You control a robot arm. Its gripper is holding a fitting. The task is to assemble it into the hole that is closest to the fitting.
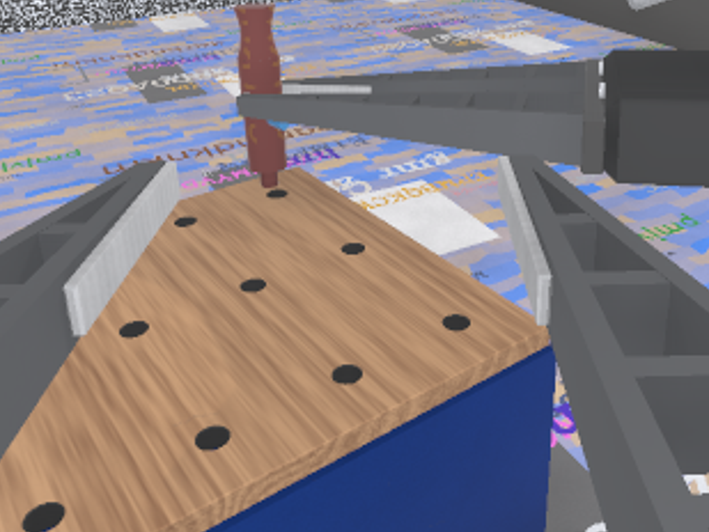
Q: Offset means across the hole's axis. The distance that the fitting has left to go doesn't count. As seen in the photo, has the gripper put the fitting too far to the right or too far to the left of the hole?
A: It has put it too far to the left.

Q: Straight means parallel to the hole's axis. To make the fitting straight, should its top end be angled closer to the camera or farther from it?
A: It should be angled closer to the camera.

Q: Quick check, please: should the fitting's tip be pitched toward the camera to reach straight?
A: No
